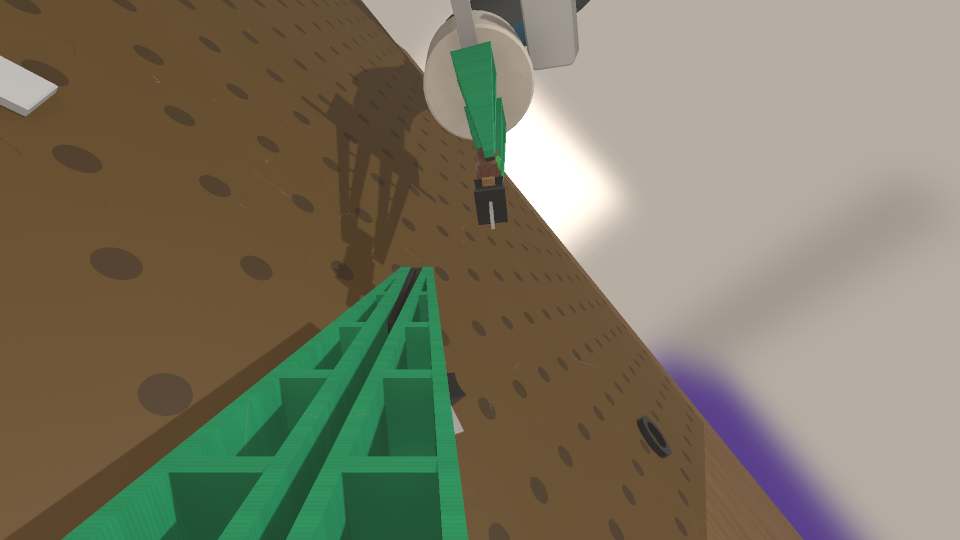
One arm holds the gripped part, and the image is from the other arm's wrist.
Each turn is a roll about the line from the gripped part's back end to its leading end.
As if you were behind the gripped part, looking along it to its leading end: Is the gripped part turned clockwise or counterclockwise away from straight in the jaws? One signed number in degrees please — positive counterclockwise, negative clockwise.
6
